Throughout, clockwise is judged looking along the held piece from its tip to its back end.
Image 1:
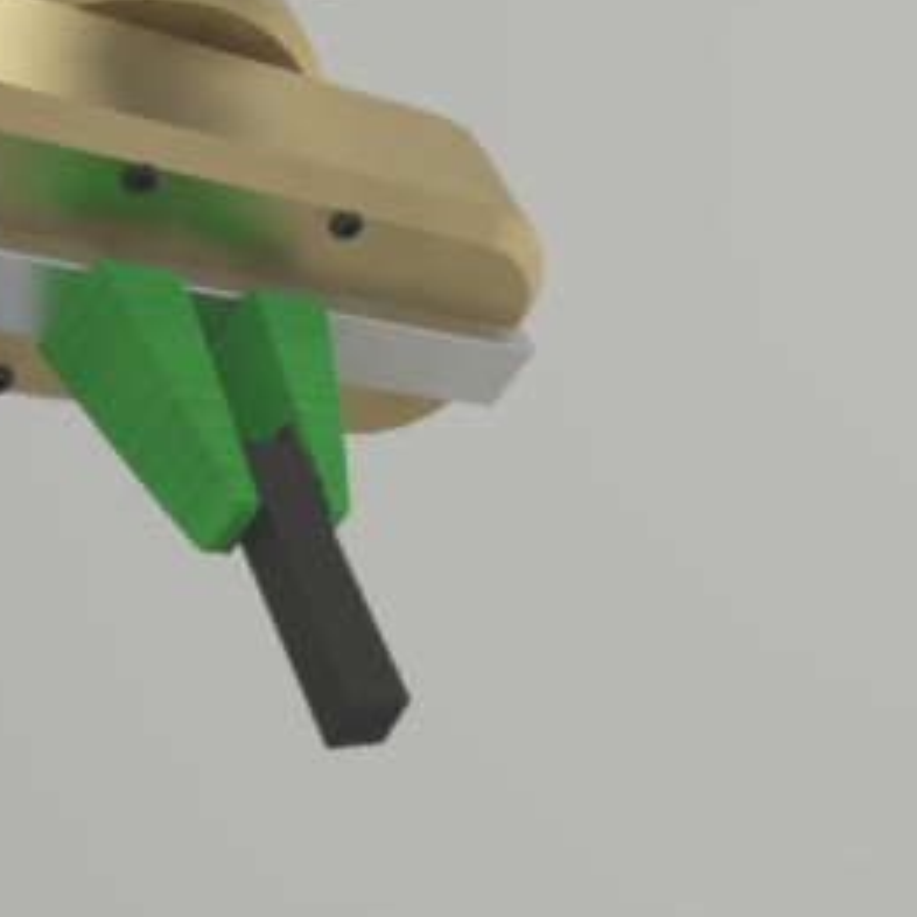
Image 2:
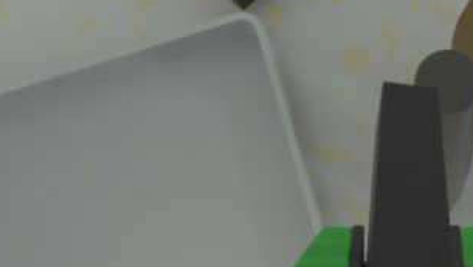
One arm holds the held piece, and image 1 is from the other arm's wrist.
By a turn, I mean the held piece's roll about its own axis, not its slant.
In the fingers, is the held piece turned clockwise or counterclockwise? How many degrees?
8 deg counterclockwise
